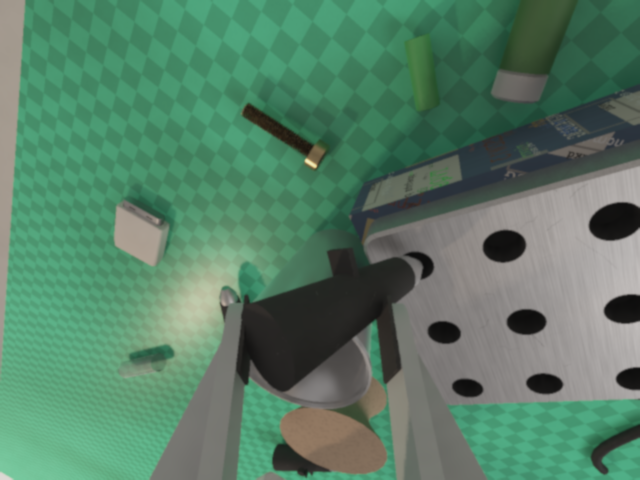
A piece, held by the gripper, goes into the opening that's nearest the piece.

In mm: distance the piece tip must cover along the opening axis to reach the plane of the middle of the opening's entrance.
4.3 mm
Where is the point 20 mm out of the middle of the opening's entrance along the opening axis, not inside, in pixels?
[412, 298]
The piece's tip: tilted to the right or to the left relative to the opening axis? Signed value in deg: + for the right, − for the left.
31
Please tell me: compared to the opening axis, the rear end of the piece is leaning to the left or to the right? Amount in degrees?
Left, 31°
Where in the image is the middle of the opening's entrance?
[415, 266]
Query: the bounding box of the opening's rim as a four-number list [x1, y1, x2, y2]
[397, 251, 434, 280]
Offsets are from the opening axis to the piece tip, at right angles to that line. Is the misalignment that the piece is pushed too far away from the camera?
No
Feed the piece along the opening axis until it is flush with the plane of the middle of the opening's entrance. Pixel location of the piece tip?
[416, 259]
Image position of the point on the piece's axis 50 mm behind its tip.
[321, 317]
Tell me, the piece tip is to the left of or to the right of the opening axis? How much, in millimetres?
Right, 0.1 mm
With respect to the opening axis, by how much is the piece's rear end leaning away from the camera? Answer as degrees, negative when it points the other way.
-11
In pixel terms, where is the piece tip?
[416, 266]
